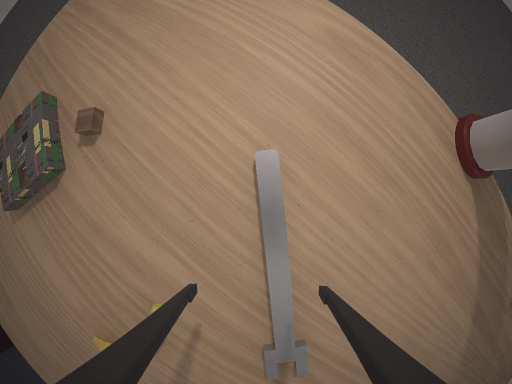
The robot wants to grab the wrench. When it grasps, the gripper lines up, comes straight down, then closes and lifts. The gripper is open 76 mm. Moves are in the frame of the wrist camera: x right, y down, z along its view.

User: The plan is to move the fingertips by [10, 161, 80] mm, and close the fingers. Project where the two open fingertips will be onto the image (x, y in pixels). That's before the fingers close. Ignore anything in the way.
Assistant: [233, 375] and [296, 375]

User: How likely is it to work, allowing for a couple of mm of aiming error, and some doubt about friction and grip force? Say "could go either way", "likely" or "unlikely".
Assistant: unlikely
